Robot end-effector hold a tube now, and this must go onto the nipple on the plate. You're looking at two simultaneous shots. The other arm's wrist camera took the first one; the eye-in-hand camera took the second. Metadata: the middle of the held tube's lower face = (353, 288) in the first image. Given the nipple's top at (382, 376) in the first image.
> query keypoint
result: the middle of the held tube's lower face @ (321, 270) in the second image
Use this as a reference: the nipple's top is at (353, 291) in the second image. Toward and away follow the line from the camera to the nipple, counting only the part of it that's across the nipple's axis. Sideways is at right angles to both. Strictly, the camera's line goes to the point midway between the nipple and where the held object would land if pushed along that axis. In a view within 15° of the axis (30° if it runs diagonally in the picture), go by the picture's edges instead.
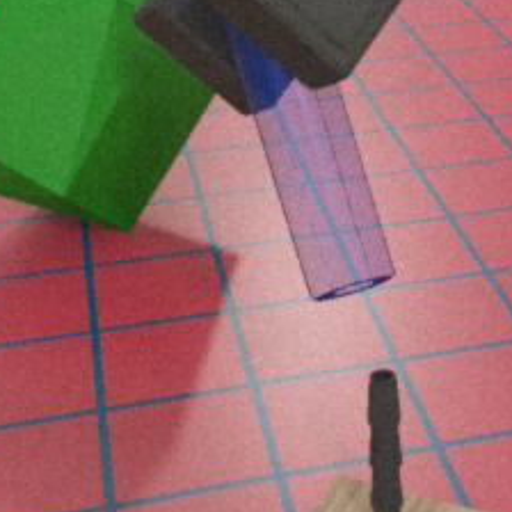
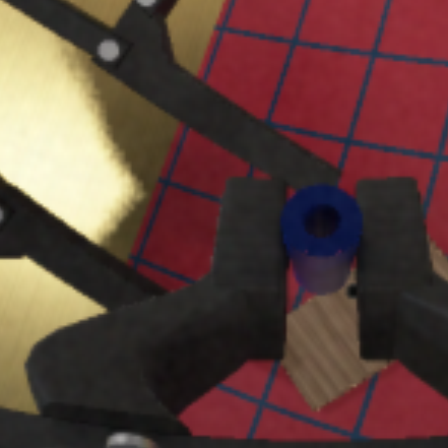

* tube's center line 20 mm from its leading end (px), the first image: (298, 107)
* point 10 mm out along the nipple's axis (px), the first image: (380, 300)
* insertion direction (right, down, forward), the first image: [0.00, 0.87, 0.50]
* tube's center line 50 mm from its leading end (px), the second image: (321, 225)
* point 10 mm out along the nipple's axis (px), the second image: (328, 288)
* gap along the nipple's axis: 1.3 cm
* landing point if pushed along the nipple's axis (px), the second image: (353, 275)
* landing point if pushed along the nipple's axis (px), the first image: (358, 385)

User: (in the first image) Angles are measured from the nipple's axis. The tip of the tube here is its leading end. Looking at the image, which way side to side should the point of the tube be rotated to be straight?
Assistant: Left

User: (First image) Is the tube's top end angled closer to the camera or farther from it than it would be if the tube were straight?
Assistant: It's angled farther from the camera.

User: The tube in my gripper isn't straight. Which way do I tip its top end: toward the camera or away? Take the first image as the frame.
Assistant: Toward the camera.

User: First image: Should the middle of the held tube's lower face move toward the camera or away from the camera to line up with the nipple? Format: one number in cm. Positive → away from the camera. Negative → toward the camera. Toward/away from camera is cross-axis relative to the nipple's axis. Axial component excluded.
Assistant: 0.2

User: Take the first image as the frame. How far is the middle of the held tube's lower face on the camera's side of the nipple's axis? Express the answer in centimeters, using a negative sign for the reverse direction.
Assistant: 0.2

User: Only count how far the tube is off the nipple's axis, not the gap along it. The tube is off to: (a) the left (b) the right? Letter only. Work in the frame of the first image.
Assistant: a

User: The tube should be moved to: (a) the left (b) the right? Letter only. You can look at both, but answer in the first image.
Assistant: b

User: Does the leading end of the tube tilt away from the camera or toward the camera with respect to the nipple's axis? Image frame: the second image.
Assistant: away

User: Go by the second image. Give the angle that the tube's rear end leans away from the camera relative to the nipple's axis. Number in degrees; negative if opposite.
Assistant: -26
